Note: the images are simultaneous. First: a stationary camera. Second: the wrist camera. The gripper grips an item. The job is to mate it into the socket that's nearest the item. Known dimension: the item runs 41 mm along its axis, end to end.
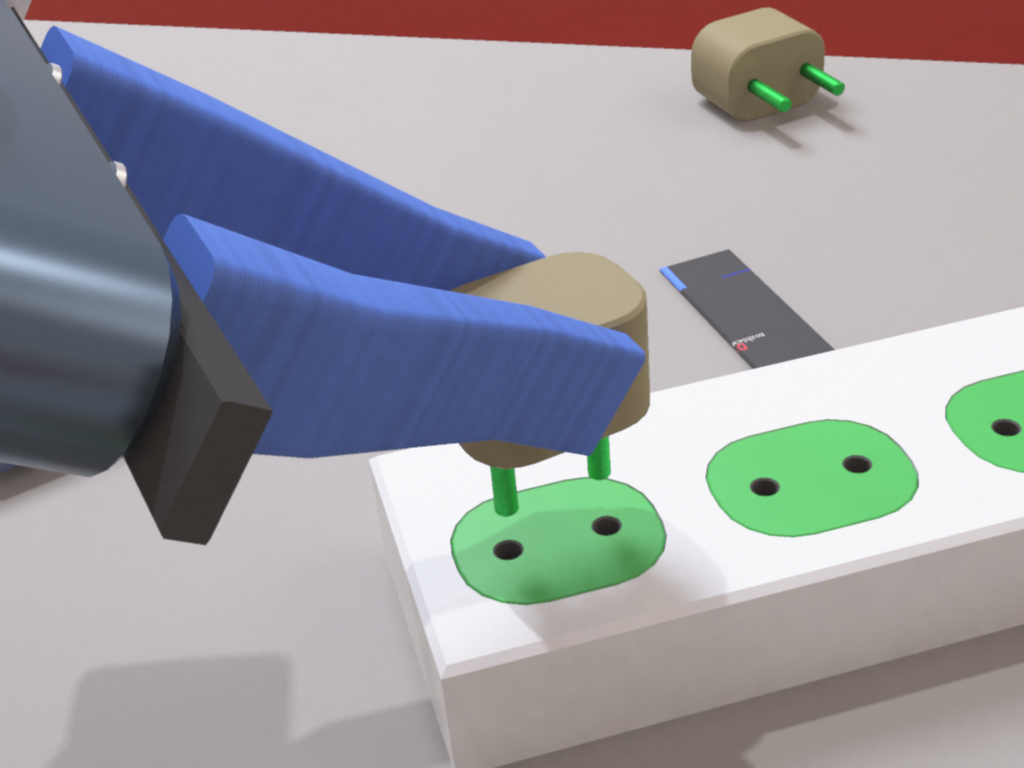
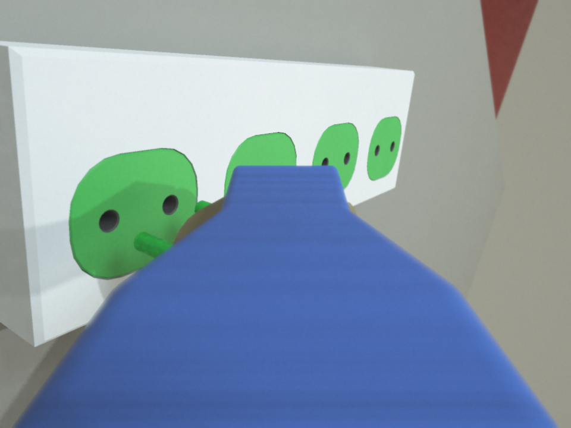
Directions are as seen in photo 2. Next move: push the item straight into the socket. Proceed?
No. Roll the item 11 degrees clockwise, as seen from its rear end. Then guide it straight in.
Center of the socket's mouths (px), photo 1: (557, 537)
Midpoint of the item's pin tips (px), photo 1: (553, 492)
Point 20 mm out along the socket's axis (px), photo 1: (550, 452)
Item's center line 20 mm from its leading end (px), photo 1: (546, 403)
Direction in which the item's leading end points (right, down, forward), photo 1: [0.08, 0.81, 0.58]
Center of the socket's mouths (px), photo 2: (141, 212)
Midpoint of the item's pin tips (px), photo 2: (171, 223)
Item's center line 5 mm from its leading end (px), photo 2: (186, 228)
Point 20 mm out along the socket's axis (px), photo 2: (199, 234)
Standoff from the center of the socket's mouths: 10.7 mm
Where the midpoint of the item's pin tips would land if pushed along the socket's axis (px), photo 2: (141, 211)
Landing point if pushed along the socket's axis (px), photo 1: (557, 537)
